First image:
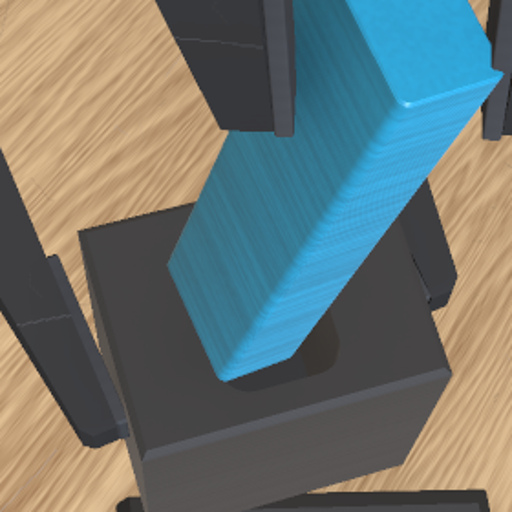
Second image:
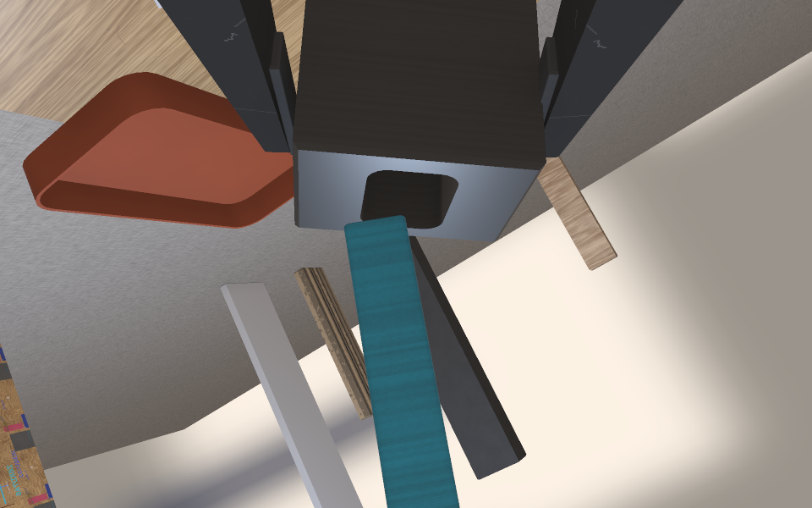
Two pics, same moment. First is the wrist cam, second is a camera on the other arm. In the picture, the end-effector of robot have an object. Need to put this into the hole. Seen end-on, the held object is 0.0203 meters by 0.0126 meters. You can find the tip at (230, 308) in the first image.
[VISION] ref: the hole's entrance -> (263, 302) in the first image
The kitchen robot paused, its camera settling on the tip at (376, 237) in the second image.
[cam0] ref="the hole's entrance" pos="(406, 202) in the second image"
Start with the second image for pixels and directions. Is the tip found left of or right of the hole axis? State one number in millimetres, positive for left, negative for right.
6.4
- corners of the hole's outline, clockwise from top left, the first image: (180, 239), (297, 209), (348, 365), (228, 398)
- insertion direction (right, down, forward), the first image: [-0.10, 0.33, 0.94]
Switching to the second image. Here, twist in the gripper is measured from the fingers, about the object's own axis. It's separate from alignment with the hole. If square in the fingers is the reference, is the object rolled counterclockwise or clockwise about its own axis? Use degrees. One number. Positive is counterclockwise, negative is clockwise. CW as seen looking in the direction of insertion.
27
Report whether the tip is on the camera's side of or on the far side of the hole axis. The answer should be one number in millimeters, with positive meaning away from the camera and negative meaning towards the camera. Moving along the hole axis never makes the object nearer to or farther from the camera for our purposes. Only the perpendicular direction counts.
1.6
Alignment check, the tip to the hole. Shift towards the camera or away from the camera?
towards
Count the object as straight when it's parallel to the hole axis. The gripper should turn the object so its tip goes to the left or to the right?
So the tip goes to the right.
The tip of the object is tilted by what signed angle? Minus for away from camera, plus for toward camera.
+2°
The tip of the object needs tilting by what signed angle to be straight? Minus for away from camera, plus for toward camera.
-2°
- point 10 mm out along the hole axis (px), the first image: (266, 279)
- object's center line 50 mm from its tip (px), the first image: (320, 157)
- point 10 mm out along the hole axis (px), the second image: (406, 244)
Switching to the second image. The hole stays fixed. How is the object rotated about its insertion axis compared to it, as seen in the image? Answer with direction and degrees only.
counterclockwise 8 degrees
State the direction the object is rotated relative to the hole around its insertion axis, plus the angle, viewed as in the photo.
counterclockwise, 8°
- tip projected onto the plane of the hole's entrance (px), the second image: (377, 204)
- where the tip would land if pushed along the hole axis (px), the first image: (228, 325)
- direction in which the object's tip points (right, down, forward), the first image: [-0.28, 0.36, 0.89]
